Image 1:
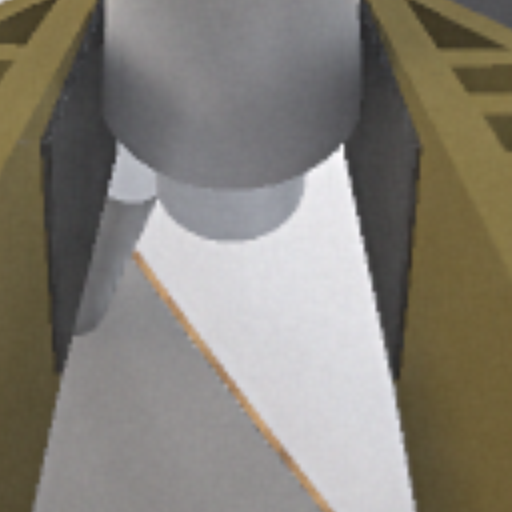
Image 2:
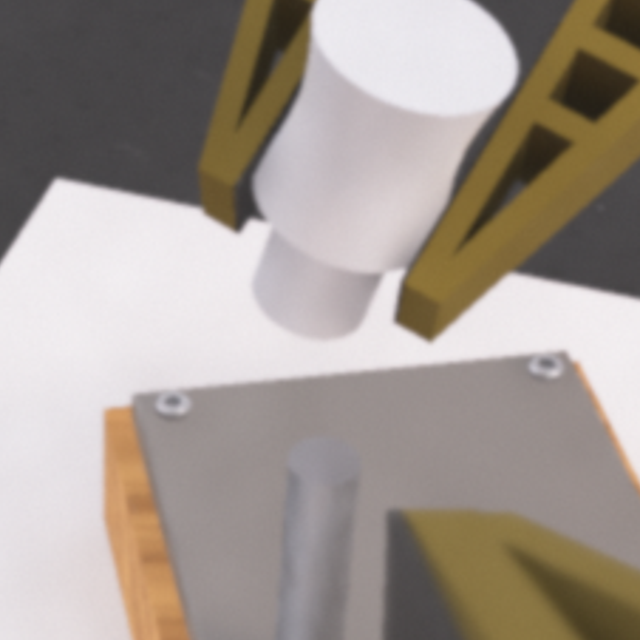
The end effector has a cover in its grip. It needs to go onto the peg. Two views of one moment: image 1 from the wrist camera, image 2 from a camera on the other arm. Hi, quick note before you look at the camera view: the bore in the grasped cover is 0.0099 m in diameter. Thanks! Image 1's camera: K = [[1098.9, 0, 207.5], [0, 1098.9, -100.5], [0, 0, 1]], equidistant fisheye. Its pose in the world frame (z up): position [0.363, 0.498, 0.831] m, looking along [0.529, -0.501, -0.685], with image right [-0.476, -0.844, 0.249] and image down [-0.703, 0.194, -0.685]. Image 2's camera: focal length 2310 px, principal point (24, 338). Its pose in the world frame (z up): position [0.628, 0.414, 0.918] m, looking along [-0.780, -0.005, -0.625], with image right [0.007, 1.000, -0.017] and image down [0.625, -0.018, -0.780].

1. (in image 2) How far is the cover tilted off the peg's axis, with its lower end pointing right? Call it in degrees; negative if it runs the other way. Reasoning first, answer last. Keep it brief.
Lower end at (308, 297)
30 mm back along its center line: (381, 121)
If it were straight, that would be at (323, 94)
The difference has a component of 60.0 px right
At about 8.64 px/mm, that's 60.0 / 8.64 = 6.9 mm
Its tail end leans asin(6.9 / 30) = 13° that way, so its lower end points left
So: -13
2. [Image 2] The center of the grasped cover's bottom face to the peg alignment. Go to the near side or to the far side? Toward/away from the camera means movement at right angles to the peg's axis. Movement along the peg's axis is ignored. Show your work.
Image 2: lower end at (308, 297), peg at (324, 460)
Image 1: lower end at (230, 177), peg at (128, 167)
Let g be the gap along the axis, d the offset away from image 2's camera, and s the offset to the right in image 2
s ≈ -3.6 mm
In image 2 it looks 20.1 mm out along the axis: 0.75 g + 0.66 d + 0.01 s = 20.1
In image 1 it looks 2.6 mm out along the axis: 0.53 g - 0.68 d - 0.5 s = 2.6
Solving: g = 16.5 mm, d = 11.7 mm
So: near side
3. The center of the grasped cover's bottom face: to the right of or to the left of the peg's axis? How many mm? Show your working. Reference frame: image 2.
Lower end at (308, 297), peg at (324, 460)
Gap along the axis ≈ 16.6 mm
Pushed straight on, it lands at (300, 398)
Its miss has a component of 28.5 px left
Scale that way ≈ 7.88 px/mm
Offset = 28.5 / 7.88 = 3.6 mm
So: left, 3.6 mm
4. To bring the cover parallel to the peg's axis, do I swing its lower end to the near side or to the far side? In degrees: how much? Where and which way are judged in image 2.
near side, 7°
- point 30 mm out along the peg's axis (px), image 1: (190, 8)
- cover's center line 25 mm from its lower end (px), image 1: (232, 15)
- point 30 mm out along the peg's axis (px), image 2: (340, 269)
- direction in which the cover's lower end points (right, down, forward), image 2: [-0.19, 0.66, 0.72]
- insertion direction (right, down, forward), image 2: [0.02, 0.78, 0.63]
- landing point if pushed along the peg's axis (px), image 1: (190, 250)
